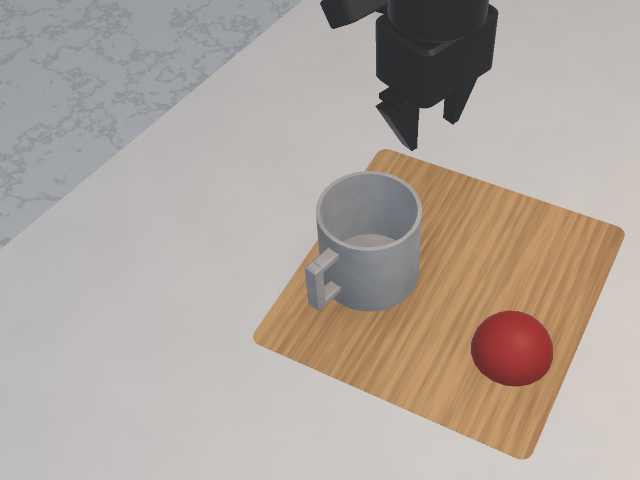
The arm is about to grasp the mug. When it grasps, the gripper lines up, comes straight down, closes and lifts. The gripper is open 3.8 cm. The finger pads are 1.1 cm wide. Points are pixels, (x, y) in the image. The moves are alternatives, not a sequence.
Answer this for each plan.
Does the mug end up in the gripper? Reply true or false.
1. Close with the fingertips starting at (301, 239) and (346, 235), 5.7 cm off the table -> true
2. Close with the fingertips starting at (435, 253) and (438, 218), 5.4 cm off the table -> false
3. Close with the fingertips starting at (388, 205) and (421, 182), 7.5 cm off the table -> true
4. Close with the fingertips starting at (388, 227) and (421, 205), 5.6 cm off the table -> true
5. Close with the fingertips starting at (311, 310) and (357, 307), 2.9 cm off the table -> false
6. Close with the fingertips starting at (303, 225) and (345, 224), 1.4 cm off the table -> false
